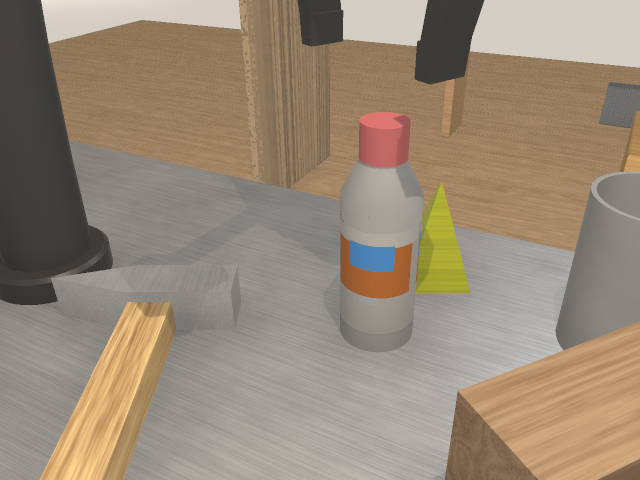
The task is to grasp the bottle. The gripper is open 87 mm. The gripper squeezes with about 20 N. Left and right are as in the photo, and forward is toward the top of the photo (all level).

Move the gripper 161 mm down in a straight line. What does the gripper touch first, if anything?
The bottle
